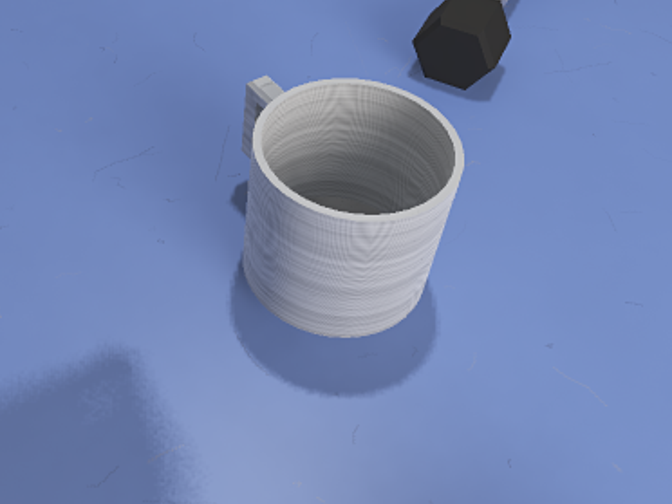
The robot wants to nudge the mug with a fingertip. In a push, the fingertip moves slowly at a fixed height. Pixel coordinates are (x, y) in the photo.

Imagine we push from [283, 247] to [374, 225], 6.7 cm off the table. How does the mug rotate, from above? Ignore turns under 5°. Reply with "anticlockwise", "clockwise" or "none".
anticlockwise
